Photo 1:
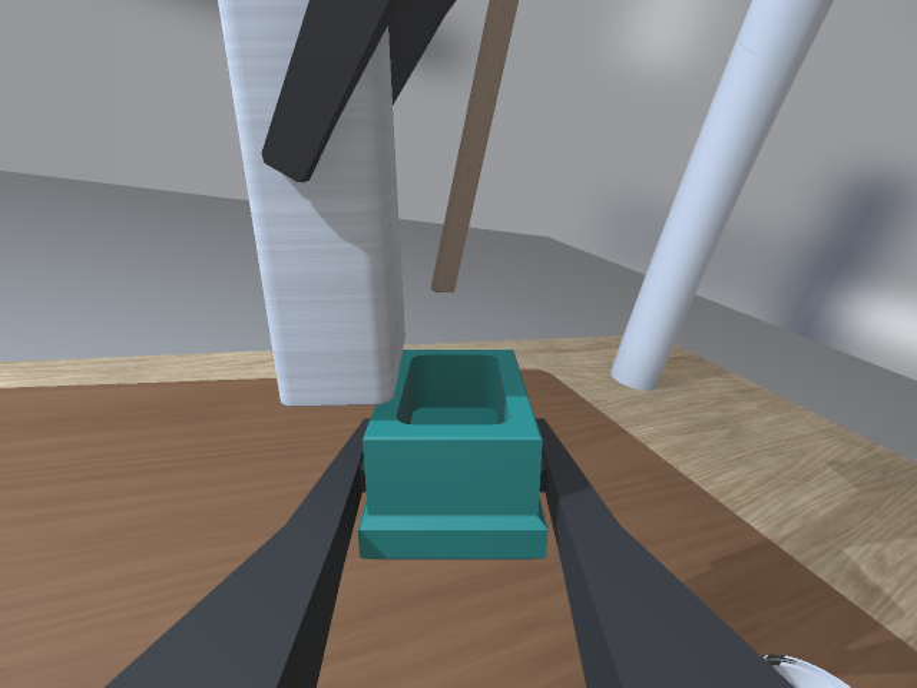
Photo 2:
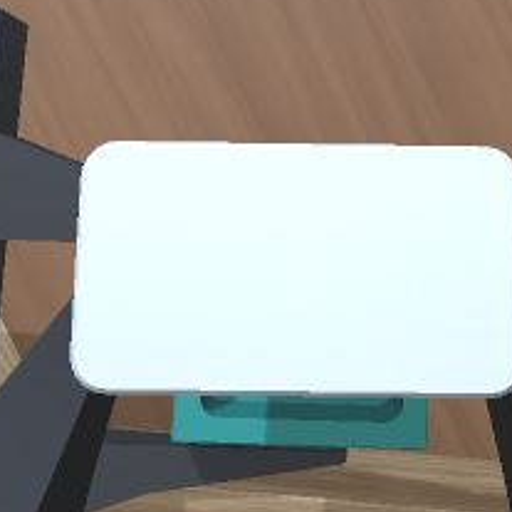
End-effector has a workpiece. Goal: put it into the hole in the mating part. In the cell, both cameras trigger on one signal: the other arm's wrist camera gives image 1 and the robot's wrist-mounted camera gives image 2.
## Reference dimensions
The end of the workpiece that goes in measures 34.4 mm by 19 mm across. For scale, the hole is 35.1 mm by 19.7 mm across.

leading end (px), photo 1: (352, 365)
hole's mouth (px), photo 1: (453, 384)
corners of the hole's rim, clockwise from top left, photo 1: (412, 355), (496, 355), (511, 424), (393, 424)
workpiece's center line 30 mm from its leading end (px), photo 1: (336, 208)
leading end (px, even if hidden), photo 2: (307, 244)
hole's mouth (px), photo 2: (304, 360)
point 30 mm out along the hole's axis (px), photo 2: (312, 397)
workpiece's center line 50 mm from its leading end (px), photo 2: (304, 253)
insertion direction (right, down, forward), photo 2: [-0.06, 0.15, 0.99]
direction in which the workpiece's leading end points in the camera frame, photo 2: [-0.02, 0.17, 0.99]
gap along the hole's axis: 4.1 mm
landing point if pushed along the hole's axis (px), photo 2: (306, 244)
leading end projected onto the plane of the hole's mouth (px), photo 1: (353, 385)
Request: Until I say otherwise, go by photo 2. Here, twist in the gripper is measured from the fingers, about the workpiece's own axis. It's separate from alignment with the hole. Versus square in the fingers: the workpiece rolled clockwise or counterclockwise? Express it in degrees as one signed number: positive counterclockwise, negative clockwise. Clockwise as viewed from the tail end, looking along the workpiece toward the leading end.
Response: 0
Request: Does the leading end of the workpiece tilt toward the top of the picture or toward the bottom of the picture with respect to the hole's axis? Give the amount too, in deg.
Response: down, 1°
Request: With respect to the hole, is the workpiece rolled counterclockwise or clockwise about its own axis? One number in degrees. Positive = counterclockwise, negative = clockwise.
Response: 2
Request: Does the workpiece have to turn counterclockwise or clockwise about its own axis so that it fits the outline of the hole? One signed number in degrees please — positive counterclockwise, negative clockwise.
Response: -2
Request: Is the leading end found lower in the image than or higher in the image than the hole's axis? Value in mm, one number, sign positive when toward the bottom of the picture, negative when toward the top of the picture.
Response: -20.0
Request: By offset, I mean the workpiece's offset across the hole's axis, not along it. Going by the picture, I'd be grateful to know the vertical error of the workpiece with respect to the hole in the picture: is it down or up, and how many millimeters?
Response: Up, 20.0 mm
